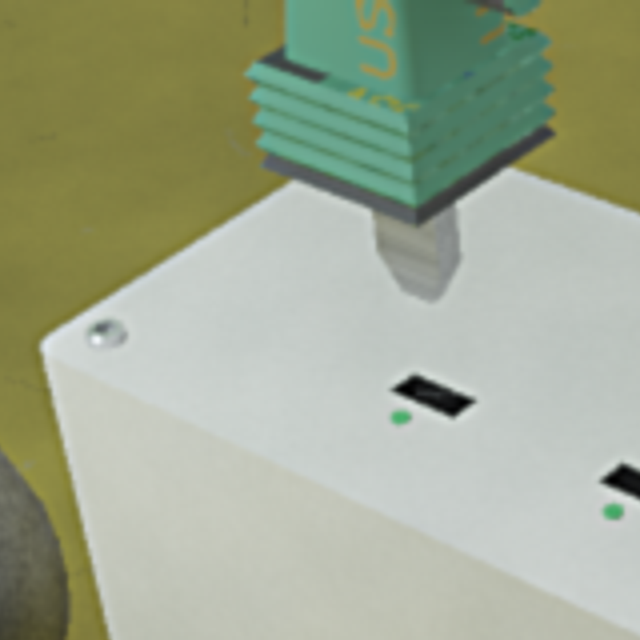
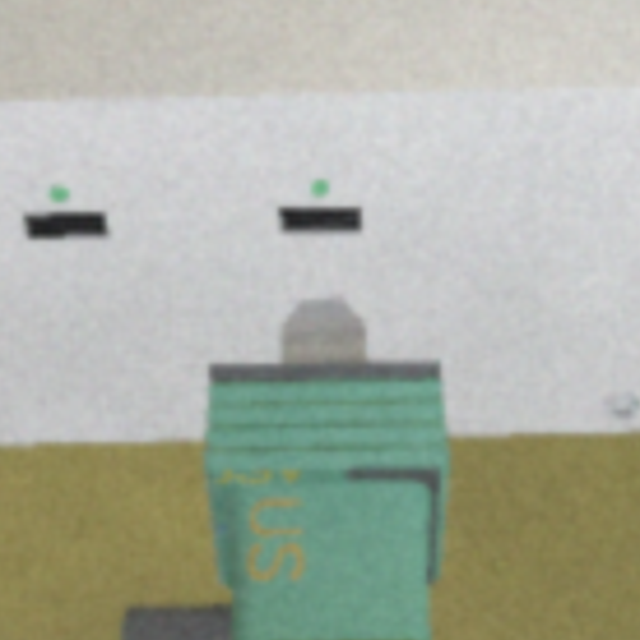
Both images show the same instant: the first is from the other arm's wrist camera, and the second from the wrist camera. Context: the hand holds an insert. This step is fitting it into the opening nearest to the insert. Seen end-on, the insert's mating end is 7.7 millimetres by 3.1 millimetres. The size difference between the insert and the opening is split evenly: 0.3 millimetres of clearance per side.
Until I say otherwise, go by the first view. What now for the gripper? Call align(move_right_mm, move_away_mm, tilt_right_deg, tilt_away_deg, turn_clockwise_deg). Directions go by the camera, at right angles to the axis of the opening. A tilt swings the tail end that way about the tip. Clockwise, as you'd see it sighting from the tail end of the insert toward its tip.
align(0.0, 0.0, 0, 0, 0)
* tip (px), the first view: [422, 293]
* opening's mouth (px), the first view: [433, 395]
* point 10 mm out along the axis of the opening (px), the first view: [423, 304]
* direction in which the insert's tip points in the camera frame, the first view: [0.09, 0.69, 0.72]
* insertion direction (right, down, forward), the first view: [0.09, 0.69, 0.72]
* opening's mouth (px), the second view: [320, 219]
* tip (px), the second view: [322, 303]
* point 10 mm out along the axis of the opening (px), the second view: [322, 294]
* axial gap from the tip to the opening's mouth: 11 mm
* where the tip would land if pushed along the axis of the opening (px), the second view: [320, 219]
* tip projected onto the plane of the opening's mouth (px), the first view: [433, 395]

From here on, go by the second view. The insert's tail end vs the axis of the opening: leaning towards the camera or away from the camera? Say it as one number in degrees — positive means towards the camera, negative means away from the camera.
0
